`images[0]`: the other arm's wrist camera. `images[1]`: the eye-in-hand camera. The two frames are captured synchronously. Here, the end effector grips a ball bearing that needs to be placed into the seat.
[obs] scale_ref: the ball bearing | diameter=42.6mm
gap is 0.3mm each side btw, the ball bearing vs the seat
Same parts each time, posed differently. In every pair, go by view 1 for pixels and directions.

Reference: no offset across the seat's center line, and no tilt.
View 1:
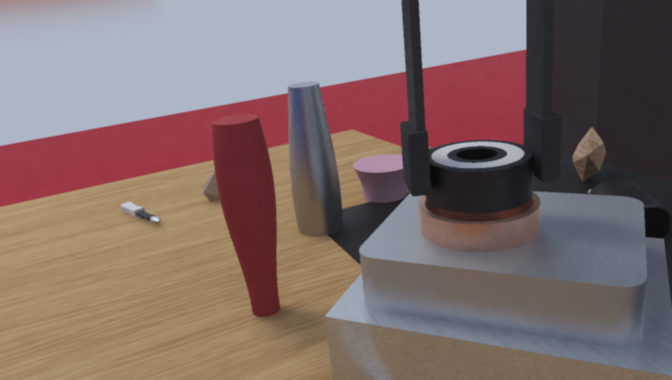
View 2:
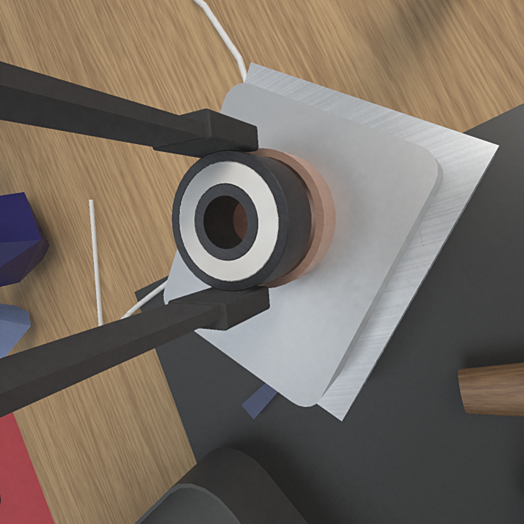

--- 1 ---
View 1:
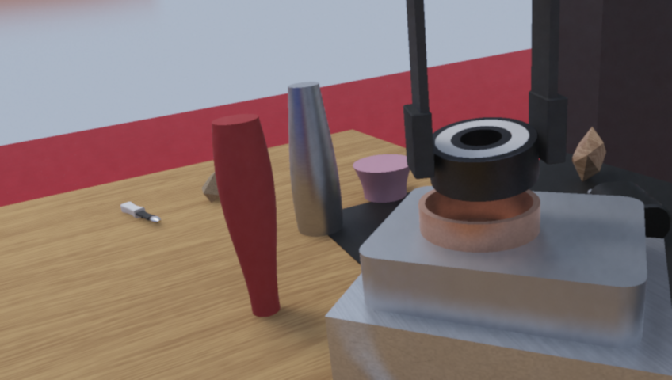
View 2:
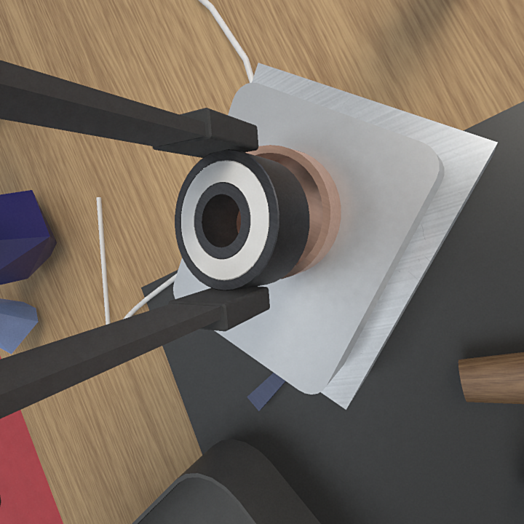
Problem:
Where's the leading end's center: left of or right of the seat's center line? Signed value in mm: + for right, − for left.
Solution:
2
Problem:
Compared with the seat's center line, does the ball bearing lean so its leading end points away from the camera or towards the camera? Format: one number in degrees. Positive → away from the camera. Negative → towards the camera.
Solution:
9
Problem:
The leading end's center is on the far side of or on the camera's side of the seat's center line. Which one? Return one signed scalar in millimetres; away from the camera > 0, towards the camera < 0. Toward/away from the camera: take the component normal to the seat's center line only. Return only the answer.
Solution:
2
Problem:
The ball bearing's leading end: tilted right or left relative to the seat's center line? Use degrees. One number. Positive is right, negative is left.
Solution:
3
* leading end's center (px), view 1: (483,175)

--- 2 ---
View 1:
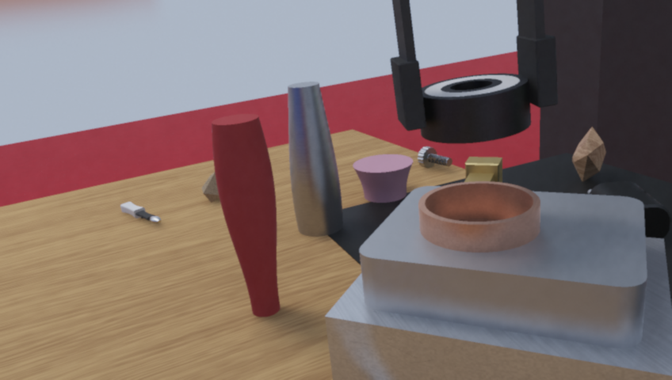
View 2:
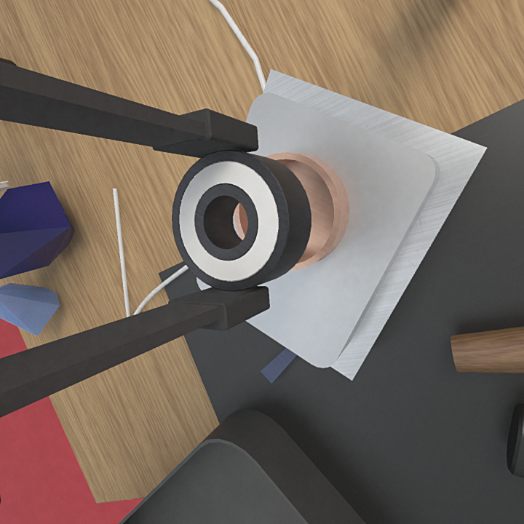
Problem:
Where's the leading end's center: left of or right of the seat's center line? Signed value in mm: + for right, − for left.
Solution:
-1
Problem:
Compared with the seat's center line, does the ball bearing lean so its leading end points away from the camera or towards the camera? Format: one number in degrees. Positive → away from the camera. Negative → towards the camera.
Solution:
1
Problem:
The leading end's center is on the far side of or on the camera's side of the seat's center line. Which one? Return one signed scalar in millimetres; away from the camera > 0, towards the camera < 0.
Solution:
3
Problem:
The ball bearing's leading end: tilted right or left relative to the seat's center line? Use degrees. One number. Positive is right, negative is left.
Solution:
3
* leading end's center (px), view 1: (474,127)

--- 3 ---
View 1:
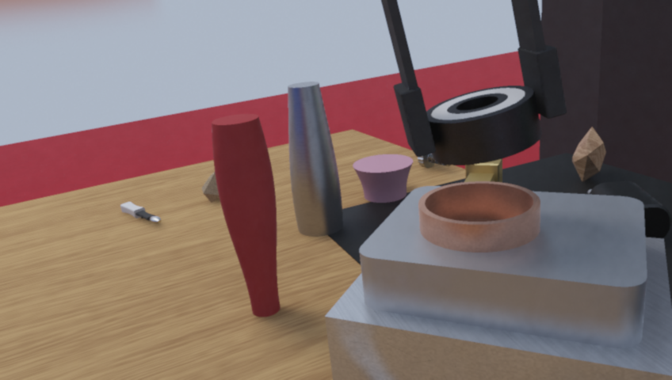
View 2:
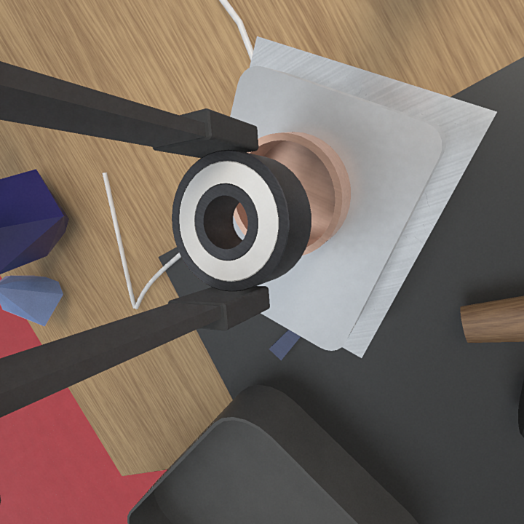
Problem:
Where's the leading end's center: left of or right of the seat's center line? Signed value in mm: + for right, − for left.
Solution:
3
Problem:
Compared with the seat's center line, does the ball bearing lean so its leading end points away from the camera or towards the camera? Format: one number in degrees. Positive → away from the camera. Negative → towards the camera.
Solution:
3
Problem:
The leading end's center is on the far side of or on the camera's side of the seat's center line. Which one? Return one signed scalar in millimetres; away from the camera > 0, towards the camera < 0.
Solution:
1
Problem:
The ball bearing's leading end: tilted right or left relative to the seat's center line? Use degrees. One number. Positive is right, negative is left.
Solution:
10
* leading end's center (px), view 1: (485,143)
